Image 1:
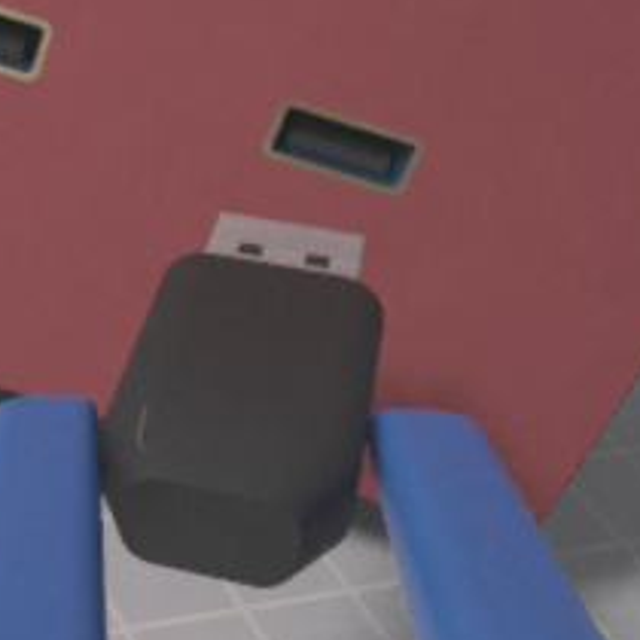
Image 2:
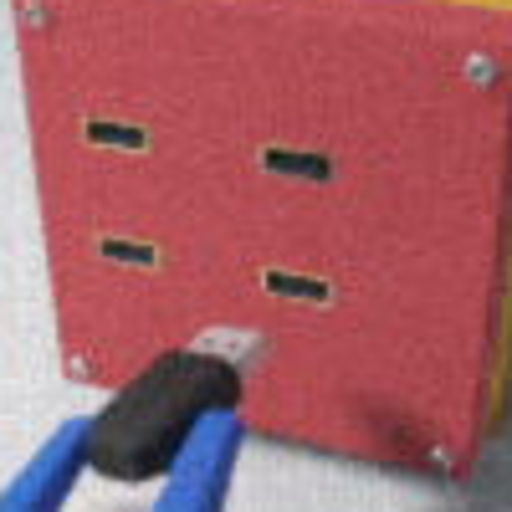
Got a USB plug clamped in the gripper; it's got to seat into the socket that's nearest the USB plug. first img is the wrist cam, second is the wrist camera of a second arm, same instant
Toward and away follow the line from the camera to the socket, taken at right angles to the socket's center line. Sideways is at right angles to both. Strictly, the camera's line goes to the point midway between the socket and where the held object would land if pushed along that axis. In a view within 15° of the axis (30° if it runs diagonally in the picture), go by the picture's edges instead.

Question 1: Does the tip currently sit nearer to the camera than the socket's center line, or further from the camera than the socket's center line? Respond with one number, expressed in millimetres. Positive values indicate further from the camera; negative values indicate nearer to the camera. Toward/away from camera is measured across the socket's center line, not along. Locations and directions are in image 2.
4.5
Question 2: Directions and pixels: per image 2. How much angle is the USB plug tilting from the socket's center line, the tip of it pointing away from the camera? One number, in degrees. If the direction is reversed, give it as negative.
-5
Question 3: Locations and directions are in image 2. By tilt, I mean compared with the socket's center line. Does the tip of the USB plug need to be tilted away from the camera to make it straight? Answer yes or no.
yes
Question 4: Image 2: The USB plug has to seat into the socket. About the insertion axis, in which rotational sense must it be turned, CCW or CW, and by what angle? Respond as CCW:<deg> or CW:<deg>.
CW:14
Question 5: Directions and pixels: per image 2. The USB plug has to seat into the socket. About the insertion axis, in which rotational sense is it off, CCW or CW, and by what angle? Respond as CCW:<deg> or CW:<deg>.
CCW:14
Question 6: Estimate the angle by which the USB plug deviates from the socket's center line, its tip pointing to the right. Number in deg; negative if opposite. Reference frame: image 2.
8
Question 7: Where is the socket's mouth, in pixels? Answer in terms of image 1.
[342, 148]
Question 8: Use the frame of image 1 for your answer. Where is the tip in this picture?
[289, 246]
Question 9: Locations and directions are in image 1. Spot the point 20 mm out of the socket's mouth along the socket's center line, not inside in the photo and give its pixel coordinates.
[359, 263]
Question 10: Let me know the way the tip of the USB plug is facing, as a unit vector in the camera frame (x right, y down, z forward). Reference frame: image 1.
[0.29, -0.50, 0.82]
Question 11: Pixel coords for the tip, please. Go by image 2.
[240, 339]
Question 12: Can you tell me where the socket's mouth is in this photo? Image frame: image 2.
[296, 286]
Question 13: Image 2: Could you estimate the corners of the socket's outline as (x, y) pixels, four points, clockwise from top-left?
[265, 269], [327, 282], [327, 303], [265, 290]
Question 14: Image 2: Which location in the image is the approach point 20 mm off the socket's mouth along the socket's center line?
[256, 345]
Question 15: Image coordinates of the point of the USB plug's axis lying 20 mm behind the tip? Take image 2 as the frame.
[176, 401]
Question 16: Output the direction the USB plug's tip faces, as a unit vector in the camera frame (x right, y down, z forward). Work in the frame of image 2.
[0.58, -0.58, 0.57]
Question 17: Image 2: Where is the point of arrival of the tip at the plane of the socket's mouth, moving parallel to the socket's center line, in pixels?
[272, 292]
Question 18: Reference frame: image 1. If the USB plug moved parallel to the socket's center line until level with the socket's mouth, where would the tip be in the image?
[283, 157]
